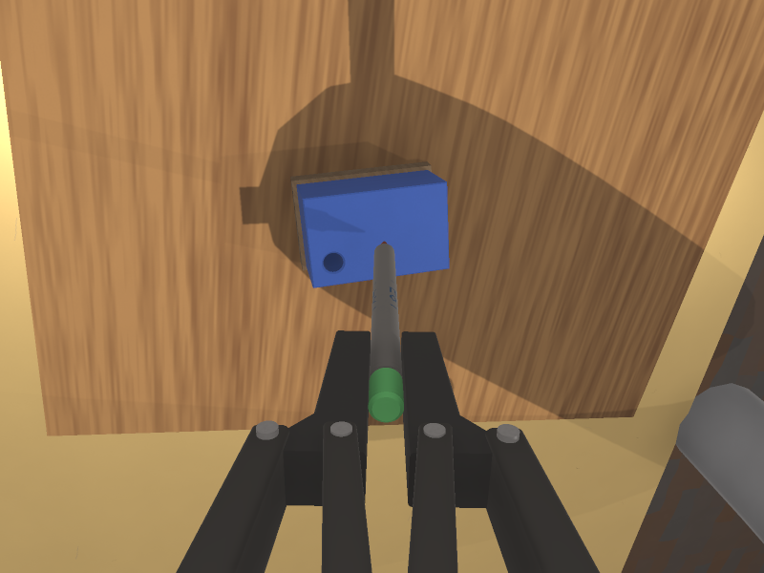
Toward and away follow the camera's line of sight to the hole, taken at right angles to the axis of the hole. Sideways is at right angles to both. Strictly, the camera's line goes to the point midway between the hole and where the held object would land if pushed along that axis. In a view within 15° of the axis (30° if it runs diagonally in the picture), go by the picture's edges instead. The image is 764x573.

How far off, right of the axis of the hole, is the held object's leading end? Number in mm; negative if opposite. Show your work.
Leading end at x=384, y=241, hole at x=333, y=263
Gap along the axis ≈ 8.5 mm
Pushed straight in, it lands at x=380, y=236
Its miss has a component of 53.7 px right
Scale that way ≈ 2.1 px/mm
Offset = 53.7 / 2.1 = 25.6 mm
So: 25.6
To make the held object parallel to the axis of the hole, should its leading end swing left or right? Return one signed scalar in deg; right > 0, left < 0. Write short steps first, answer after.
Leading end at x=384, y=241
50 mm back along its center line: x=384, y=280
If it were straight, that would be at x=412, y=278
The difference has a component of 24.6 px left
At about 2.58 px/mm, that's 24.6 / 2.58 = 9.5 mm
Its tail end leans asin(9.5 / 50) = 11° that way, so its leading end points right
So: -11
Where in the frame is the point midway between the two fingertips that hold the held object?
x=385, y=352
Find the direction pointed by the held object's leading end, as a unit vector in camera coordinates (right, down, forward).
[0.00, -0.36, 0.93]
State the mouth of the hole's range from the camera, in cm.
28.6 cm
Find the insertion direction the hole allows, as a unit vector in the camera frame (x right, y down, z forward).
[-0.22, -0.35, 0.91]
